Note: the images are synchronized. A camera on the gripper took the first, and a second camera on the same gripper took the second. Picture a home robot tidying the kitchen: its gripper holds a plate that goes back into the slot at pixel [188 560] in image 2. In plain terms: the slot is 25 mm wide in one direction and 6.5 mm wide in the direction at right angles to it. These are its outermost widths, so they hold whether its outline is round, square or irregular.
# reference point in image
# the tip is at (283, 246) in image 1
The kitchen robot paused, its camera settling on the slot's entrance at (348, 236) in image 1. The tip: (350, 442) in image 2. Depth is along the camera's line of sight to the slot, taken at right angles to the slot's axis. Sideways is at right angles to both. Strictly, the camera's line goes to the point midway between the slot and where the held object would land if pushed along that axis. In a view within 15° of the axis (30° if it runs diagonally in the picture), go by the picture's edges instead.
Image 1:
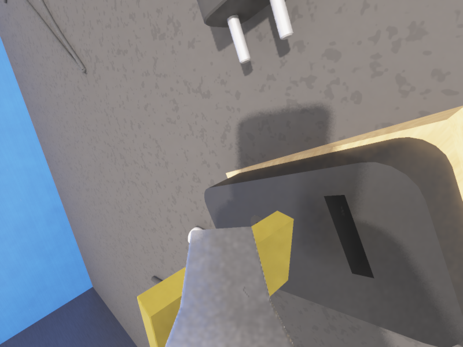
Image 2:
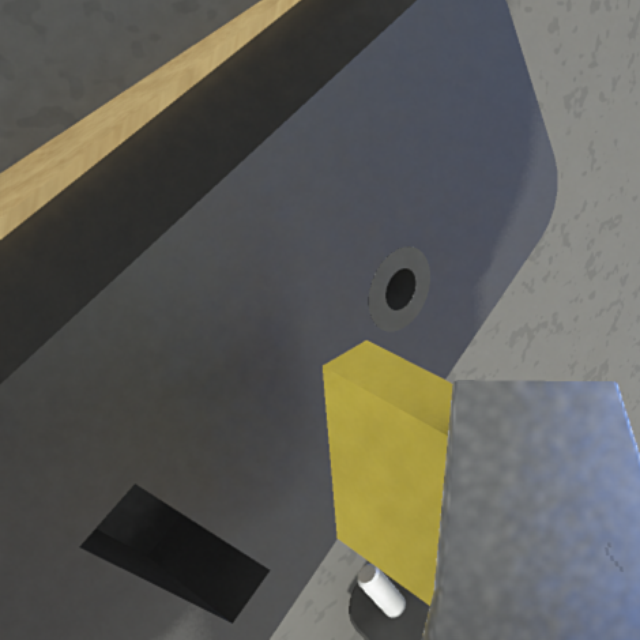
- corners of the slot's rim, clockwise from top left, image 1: (323, 196), (344, 194), (374, 278), (352, 273)
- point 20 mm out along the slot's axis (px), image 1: (306, 278)
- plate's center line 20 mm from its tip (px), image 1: (237, 281)
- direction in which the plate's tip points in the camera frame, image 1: [0.75, -0.30, 0.59]
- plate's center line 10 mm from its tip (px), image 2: (415, 482)
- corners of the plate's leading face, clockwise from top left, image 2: (321, 365), (365, 339), (374, 505), (336, 537)
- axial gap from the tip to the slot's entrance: 8.7 mm
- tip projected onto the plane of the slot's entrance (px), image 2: (298, 416)
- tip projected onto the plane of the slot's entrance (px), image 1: (299, 233)
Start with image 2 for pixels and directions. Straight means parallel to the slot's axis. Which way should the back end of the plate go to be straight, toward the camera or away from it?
Toward the camera, by 3°.
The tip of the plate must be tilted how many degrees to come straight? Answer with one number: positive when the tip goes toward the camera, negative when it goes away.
-3°
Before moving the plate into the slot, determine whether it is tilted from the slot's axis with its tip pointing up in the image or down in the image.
up
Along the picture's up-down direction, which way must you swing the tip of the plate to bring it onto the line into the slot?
Downward
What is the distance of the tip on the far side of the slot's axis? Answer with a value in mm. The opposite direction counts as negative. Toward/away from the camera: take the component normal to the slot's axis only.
0.7
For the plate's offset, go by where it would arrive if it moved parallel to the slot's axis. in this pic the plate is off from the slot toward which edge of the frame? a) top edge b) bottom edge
a
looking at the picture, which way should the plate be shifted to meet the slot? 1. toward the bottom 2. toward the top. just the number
1
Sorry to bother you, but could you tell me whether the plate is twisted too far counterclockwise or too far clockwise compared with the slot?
Clockwise
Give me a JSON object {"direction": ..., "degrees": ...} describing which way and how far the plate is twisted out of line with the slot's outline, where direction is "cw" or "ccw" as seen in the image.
{"direction": "cw", "degrees": 27}
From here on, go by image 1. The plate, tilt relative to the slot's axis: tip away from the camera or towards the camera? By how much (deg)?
4 degrees away
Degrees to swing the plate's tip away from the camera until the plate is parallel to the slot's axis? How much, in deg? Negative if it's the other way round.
-4
